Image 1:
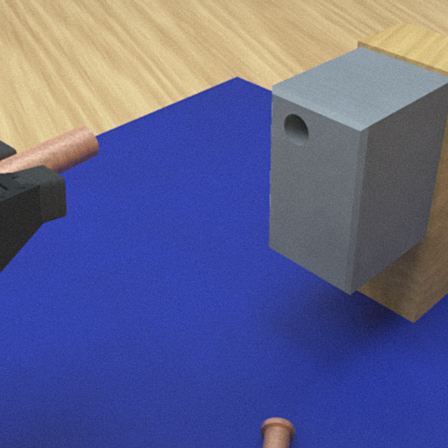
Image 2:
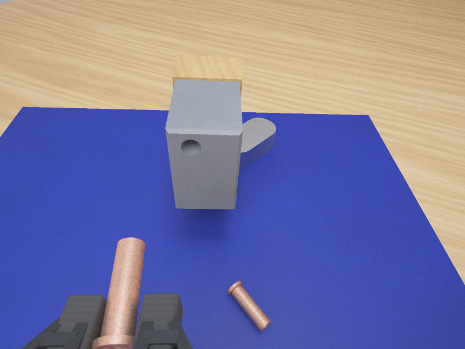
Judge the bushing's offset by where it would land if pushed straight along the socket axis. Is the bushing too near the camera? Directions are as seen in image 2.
Yes
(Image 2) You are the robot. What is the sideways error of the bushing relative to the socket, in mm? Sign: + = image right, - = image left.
-16 mm
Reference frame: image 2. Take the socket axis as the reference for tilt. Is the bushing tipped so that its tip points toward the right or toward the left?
Its tip points toward the left.
